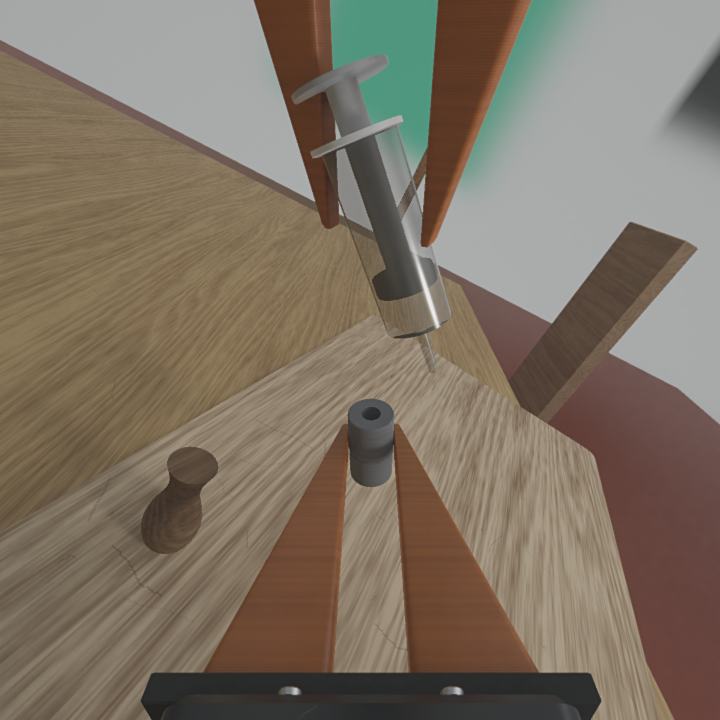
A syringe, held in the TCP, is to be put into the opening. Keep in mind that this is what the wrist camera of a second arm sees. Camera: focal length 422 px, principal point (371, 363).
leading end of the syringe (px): (434, 370)
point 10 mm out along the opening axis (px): (371, 394)
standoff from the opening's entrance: 21 mm
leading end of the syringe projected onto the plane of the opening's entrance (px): (429, 411)

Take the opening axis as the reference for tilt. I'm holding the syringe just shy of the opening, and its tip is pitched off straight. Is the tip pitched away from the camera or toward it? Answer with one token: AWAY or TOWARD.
TOWARD

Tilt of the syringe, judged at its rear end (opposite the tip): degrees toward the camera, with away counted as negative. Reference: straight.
-7.9°
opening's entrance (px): (371, 413)
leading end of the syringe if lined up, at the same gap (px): (371, 372)
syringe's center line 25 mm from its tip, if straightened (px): (440, 312)
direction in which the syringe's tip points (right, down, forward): [0.34, 0.84, 0.42]

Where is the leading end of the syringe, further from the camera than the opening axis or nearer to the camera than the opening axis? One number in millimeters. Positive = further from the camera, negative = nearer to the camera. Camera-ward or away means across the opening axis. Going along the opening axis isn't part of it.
3

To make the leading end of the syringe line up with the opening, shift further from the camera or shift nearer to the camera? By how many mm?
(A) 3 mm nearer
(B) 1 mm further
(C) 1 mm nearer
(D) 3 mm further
A
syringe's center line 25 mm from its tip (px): (415, 311)
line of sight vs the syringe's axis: 61.1°

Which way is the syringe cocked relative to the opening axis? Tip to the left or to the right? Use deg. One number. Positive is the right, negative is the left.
20.4

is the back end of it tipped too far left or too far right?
left

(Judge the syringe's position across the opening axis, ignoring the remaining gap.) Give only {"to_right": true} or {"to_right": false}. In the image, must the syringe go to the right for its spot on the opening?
{"to_right": false}
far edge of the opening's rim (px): (371, 406)
